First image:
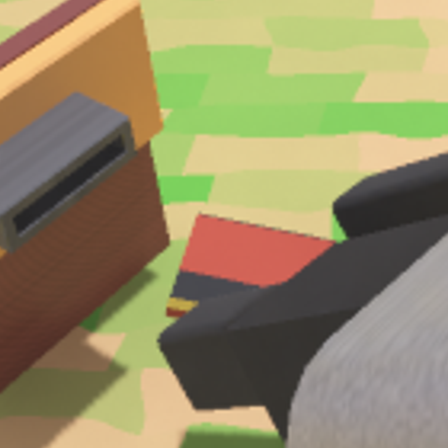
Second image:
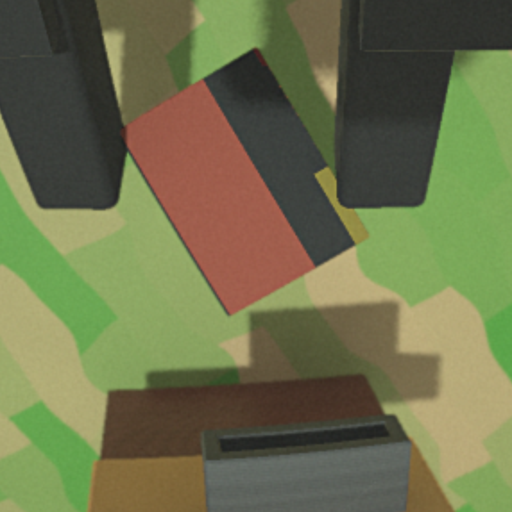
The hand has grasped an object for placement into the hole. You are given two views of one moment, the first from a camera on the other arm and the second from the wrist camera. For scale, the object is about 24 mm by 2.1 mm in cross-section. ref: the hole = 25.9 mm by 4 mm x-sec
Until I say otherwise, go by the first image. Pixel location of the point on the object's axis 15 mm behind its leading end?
[270, 280]

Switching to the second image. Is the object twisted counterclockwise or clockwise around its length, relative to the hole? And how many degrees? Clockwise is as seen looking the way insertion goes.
Clockwise, 9°

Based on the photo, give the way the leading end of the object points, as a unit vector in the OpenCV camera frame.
[0.51, 0.86, 0.02]

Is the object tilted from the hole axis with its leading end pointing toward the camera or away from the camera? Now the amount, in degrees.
Toward, 8°

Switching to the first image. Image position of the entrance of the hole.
[72, 183]

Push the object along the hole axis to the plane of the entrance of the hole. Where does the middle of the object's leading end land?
[78, 205]

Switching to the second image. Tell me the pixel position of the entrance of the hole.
[305, 437]

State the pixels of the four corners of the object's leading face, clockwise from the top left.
[229, 313], [369, 234], [370, 237], [228, 317]

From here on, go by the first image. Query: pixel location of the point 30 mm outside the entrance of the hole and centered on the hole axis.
[201, 252]

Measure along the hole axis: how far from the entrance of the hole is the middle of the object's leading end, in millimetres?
24.8 mm

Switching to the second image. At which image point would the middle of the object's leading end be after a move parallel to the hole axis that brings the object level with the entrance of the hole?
[299, 420]

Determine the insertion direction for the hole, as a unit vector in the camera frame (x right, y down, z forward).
[0.01, 0.99, 0.17]

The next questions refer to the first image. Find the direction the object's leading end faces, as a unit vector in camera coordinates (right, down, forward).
[-0.98, -0.20, 0.05]

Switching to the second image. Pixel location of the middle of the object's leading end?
[298, 276]

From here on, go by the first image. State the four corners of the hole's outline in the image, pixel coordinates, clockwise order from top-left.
[14, 218], [122, 135], [126, 152], [19, 235]

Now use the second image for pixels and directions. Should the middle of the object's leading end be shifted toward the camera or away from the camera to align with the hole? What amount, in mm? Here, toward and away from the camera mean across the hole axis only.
Toward, 5.1 mm

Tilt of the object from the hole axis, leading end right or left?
Right

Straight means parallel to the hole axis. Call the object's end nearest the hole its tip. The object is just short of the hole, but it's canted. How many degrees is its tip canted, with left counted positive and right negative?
-30°

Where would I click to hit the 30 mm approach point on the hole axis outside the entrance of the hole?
[305, 254]

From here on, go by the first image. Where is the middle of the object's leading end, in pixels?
[181, 262]

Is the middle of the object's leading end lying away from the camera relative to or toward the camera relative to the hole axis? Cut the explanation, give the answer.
Away

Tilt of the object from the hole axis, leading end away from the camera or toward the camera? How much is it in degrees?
Toward, 27°

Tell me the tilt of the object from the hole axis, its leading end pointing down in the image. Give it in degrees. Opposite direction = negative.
17

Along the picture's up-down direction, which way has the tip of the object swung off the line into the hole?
Downward
